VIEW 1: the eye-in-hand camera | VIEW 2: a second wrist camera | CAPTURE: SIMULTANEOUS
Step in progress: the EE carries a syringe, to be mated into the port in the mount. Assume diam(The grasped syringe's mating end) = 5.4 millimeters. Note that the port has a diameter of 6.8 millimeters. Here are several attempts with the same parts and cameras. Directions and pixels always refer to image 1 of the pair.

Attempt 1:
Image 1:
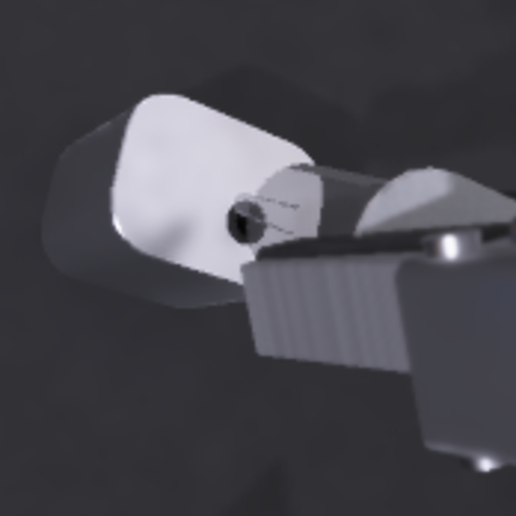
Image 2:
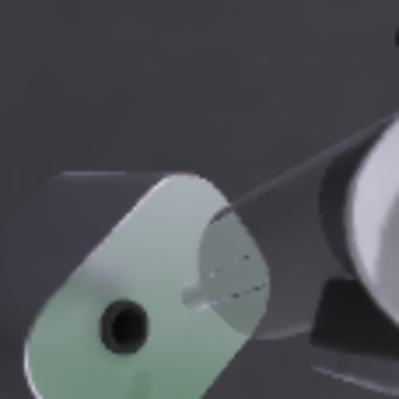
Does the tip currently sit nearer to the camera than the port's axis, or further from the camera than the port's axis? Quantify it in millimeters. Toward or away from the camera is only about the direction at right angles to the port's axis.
nearer, 7.5 mm
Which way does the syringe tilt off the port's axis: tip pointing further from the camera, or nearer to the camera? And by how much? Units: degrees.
further, 12°
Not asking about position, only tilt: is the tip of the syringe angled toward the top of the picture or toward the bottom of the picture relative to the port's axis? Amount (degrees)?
up, 15°
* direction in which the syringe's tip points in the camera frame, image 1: [-0.60, -0.19, 0.77]

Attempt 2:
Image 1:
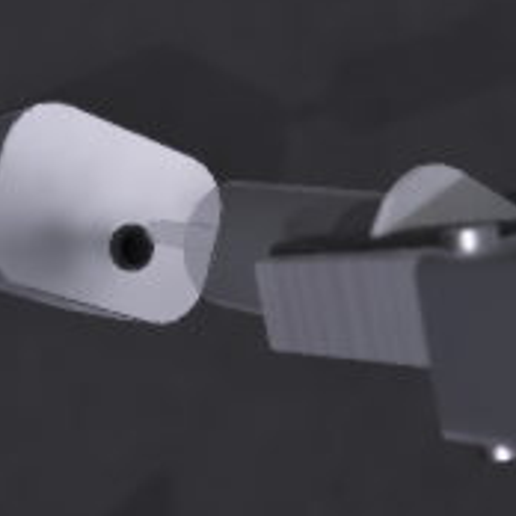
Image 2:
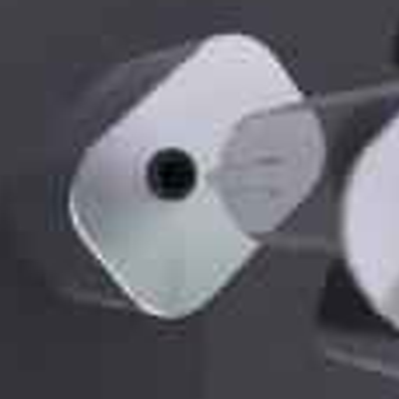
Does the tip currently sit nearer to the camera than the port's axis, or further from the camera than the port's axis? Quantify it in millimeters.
nearer, 0.9 mm
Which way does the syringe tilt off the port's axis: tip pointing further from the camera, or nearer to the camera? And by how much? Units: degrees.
nearer, 3°
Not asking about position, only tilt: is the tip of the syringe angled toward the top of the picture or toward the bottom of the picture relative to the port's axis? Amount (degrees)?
up, 5°
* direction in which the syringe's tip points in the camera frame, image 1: [-0.79, -0.11, 0.61]
